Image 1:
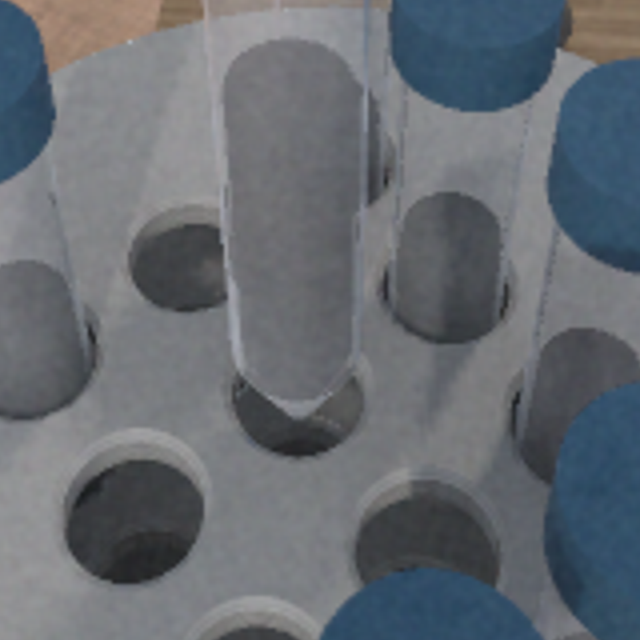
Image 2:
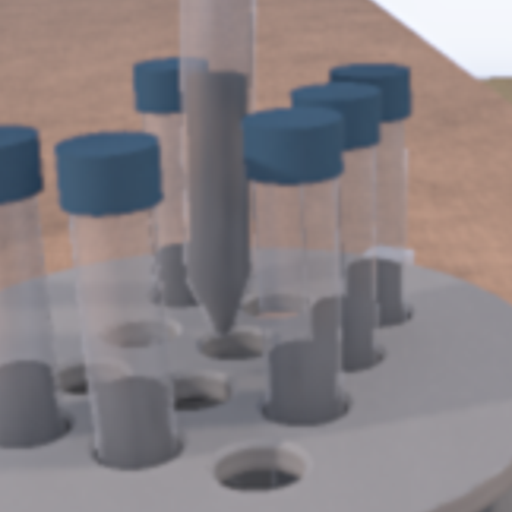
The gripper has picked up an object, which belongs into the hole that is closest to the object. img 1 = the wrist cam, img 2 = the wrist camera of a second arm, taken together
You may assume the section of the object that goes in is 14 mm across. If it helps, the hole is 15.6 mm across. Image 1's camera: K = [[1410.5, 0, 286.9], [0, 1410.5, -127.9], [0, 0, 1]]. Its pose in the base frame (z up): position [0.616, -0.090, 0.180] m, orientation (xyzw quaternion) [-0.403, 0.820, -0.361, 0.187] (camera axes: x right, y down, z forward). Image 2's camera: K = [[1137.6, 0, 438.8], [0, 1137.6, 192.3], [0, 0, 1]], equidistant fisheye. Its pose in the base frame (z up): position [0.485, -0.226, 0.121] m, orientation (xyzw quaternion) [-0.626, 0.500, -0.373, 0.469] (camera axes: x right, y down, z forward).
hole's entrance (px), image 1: (298, 387)
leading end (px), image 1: (298, 403)
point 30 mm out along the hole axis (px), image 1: (295, 238)
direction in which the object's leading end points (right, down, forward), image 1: [0.02, 0.77, 0.64]
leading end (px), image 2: (223, 335)
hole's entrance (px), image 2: (238, 342)
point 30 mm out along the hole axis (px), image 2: (228, 202)
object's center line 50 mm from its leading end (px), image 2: (217, 89)
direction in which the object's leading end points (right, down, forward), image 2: [-0.03, 0.97, 0.25]
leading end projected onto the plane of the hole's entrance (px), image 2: (223, 346)
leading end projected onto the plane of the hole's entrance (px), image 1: (299, 414)

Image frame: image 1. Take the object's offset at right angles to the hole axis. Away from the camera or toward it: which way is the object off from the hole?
toward

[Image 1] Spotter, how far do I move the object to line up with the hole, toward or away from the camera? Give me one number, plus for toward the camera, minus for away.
-3.3 mm

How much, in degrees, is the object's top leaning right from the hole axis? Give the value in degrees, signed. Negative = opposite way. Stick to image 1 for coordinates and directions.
0

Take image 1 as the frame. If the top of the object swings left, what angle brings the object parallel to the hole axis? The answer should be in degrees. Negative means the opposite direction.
0

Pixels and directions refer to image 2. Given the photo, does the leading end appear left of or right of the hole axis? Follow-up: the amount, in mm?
left, 2.9 mm

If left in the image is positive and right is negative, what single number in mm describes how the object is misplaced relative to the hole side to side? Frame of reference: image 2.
+2.9 mm
